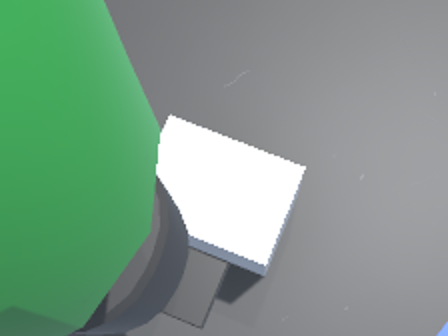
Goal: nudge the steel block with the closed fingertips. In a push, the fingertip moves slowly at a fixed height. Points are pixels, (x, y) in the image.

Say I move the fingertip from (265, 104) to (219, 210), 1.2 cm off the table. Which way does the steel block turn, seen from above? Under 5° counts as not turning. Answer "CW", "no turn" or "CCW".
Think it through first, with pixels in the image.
In the image, it goes mostly down.
The center of mass is at (220, 200). Projected to the push's height, it's at (221, 206).
The push's line passes through the center of mass.
Pushing down, through the center of mass, slides it with almost no turn.
Answer: no turn
